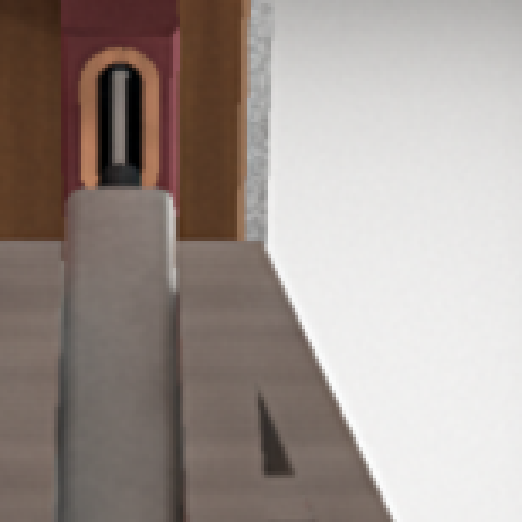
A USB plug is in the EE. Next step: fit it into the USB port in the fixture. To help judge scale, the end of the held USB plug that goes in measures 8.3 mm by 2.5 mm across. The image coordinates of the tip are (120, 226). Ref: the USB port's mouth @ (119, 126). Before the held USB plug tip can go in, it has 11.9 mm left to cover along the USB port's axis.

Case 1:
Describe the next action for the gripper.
It's lined up and straight, so push it straight in.

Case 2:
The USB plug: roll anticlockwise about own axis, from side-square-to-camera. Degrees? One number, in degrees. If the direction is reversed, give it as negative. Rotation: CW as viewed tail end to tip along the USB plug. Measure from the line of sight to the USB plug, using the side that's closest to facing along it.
0.0
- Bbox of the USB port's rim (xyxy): [96, 62, 143, 189]
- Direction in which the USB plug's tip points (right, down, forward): [0.00, -0.46, 0.89]
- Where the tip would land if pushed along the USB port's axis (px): (119, 125)
